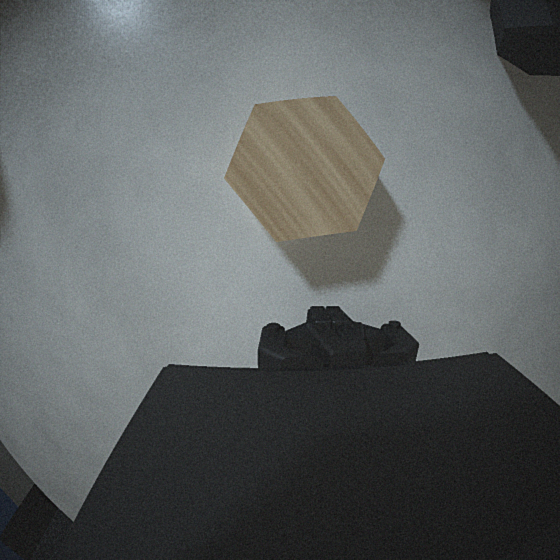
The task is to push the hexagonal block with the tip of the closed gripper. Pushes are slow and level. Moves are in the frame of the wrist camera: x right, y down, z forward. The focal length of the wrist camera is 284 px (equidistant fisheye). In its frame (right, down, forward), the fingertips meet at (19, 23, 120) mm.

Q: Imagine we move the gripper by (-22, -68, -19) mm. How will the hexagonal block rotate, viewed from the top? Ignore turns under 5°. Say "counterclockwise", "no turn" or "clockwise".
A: clockwise

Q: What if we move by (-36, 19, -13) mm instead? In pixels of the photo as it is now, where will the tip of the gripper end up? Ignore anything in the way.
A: (236, 385)
